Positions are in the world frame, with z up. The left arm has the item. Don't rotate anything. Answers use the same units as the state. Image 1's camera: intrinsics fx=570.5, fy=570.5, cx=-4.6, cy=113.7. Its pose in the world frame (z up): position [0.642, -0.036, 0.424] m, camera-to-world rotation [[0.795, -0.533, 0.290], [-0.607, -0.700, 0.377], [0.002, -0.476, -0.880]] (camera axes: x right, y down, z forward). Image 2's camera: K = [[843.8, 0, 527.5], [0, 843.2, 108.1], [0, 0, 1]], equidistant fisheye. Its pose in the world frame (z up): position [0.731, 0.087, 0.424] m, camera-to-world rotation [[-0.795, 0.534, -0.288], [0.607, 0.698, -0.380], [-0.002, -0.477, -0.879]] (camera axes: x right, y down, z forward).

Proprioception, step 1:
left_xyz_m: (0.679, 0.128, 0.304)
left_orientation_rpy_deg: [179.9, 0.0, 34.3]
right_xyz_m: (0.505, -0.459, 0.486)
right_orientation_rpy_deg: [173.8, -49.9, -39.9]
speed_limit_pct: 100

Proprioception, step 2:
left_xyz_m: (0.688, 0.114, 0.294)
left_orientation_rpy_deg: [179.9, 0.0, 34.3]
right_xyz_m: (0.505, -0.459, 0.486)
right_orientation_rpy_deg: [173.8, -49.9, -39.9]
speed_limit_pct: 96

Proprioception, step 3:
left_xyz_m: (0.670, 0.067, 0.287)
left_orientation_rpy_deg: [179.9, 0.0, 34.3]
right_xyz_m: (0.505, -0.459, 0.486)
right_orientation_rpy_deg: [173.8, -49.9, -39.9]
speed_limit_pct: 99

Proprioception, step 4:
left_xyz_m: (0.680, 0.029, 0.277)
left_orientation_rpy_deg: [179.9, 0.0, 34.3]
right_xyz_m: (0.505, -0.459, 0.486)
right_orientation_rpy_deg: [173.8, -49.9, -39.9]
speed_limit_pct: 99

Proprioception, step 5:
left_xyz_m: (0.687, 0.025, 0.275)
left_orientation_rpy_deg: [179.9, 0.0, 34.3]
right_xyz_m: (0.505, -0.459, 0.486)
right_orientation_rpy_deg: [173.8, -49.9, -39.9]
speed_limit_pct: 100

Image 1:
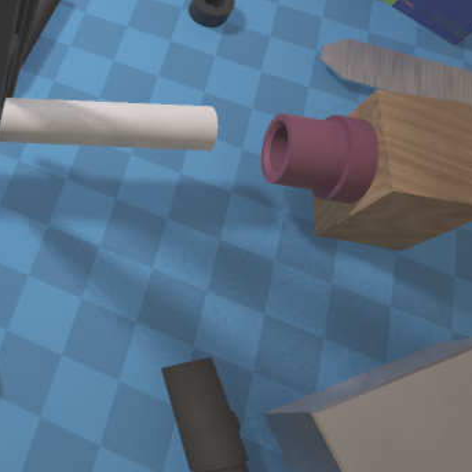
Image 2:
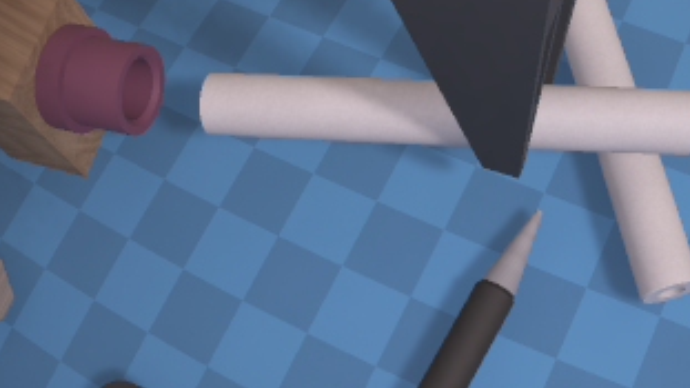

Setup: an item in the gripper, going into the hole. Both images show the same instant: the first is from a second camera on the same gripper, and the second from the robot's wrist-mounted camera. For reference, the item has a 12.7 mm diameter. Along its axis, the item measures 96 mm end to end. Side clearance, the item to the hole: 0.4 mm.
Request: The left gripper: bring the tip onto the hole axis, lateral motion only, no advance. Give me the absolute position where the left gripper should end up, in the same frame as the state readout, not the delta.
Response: (0.686, 0.024, 0.272)
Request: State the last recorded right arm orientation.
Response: [173.8, -49.9, -39.9]
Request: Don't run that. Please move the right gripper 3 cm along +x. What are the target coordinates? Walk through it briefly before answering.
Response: Now at (0.505, -0.459, 0.486)
Move by (0.030, 0.000, 0.000)
x: 0.505 + 0.030 = 0.535
y: -0.459 + 0.000 = -0.459
z: 0.486 + 0.000 = 0.486
Answer: (0.535, -0.459, 0.486)
